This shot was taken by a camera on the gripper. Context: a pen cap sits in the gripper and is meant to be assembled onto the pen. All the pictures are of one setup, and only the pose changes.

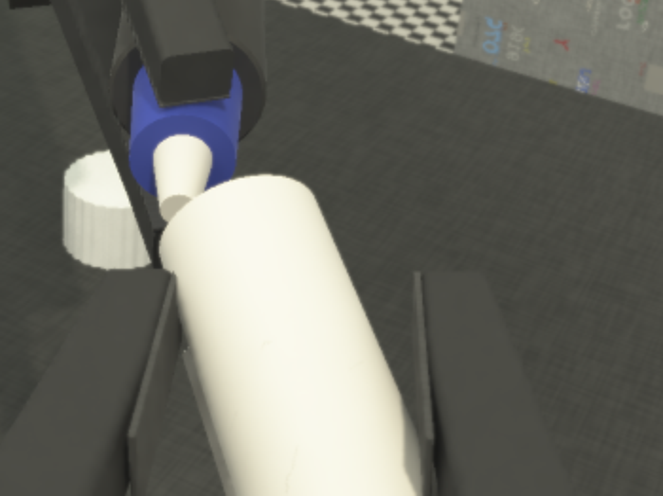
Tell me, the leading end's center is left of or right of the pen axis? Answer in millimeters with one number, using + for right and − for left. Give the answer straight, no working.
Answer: +7.3
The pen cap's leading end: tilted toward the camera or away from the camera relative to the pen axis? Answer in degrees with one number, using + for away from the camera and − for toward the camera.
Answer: -15
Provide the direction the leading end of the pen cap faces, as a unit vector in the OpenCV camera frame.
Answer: [-0.36, -0.67, 0.65]

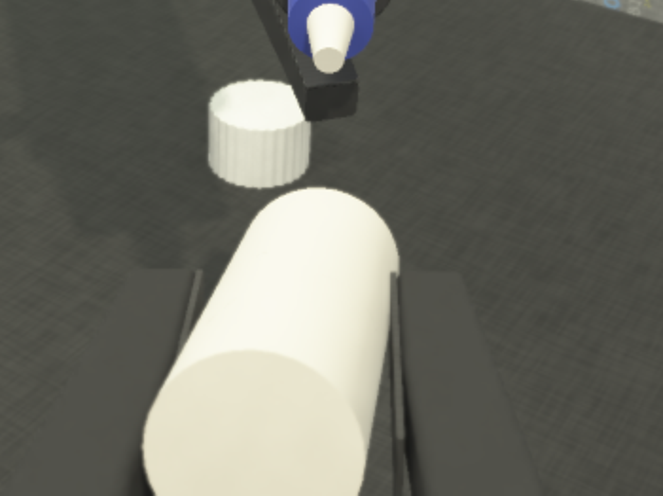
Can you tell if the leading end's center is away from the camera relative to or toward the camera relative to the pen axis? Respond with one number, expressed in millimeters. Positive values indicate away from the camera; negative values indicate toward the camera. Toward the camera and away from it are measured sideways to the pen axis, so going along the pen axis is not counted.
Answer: +2.4
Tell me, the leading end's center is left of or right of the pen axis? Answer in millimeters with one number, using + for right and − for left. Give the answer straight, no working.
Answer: +0.2
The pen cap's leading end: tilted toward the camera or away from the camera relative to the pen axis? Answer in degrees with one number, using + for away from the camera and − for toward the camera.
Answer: +19
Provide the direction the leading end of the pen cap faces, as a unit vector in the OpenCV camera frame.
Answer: [0.07, -0.19, 0.98]

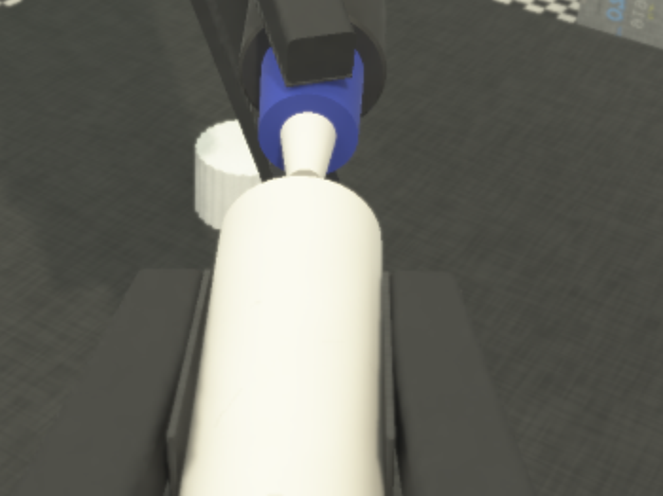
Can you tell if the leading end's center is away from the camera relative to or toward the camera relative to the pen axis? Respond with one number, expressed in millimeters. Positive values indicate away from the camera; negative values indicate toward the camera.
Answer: 0.0
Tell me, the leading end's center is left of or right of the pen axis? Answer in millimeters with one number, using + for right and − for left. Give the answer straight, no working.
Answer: 0.0
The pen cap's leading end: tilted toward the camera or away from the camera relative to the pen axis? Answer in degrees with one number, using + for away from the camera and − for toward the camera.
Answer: 0
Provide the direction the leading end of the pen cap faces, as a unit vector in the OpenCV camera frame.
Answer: [-0.01, -0.50, 0.86]

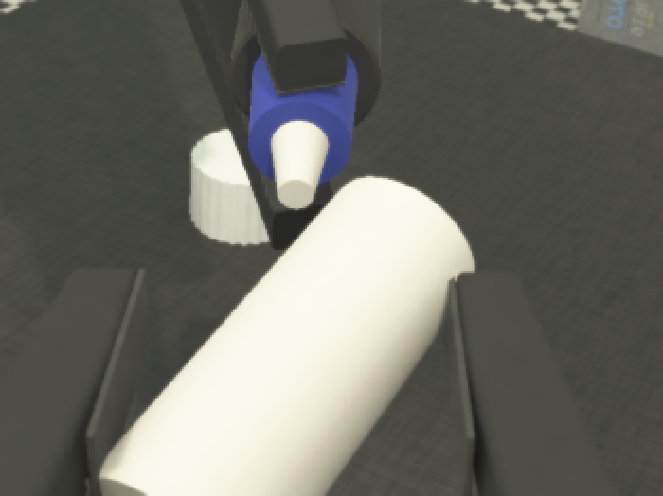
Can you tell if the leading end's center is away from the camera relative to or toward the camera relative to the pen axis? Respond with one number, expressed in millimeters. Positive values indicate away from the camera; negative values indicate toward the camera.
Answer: +0.4
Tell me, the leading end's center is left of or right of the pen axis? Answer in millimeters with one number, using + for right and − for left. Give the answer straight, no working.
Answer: +13.5
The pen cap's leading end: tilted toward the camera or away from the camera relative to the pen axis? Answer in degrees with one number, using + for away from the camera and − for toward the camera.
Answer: -9
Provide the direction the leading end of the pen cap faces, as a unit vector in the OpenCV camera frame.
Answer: [0.51, -0.53, 0.68]

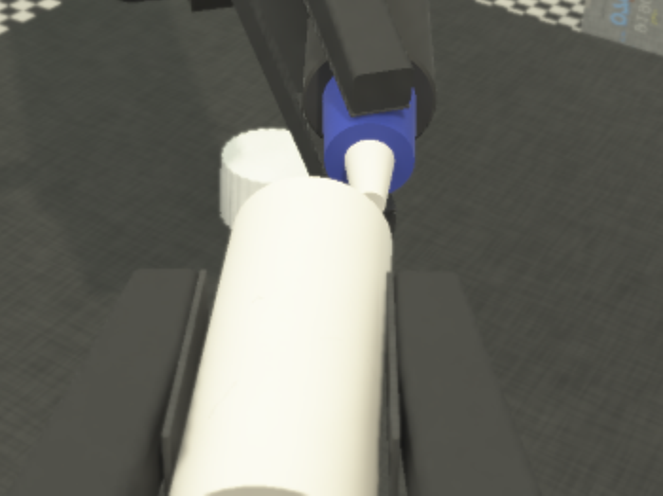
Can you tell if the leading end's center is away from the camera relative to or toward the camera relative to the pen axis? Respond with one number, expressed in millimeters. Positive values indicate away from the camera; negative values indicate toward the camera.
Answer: -13.4
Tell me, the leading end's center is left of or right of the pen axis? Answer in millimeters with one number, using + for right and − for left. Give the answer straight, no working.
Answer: -7.5
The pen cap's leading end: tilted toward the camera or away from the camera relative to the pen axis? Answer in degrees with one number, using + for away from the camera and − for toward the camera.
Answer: +1
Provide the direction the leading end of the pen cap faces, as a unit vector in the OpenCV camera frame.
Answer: [0.04, -0.48, 0.87]

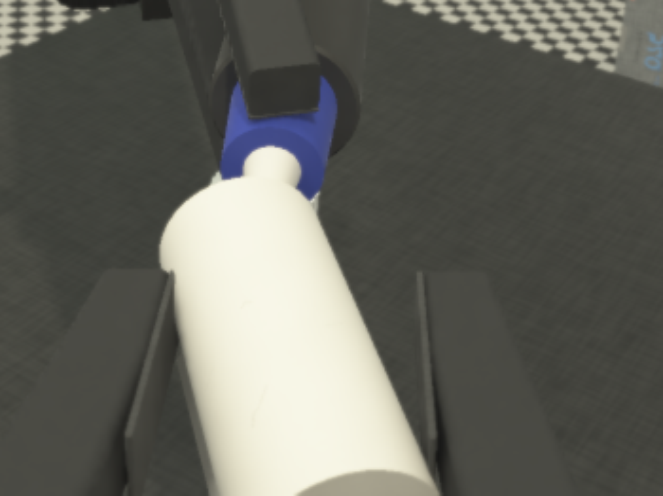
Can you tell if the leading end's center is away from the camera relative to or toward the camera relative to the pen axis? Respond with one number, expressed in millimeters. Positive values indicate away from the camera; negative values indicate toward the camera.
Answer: +0.6
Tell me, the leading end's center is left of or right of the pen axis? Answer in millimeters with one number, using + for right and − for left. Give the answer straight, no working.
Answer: -2.3
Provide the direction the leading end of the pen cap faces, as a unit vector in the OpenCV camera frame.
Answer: [-0.30, -0.47, 0.83]
